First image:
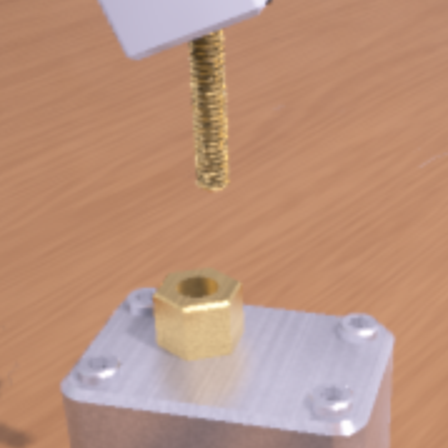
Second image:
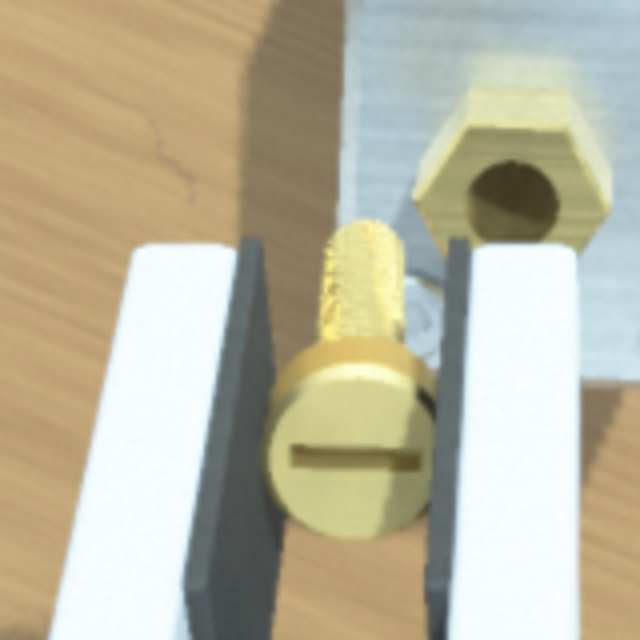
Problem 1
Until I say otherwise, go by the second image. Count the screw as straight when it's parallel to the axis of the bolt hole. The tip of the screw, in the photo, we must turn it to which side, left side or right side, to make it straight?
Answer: right
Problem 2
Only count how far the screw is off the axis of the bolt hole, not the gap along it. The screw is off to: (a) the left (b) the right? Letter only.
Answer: a
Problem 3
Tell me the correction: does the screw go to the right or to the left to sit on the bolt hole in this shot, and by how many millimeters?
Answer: To the right, 9 millimeters
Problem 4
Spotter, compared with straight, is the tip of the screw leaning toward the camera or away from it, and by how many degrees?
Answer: Away from the camera, 2°
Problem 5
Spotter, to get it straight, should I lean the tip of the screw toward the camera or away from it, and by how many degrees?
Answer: Toward the camera, 2°
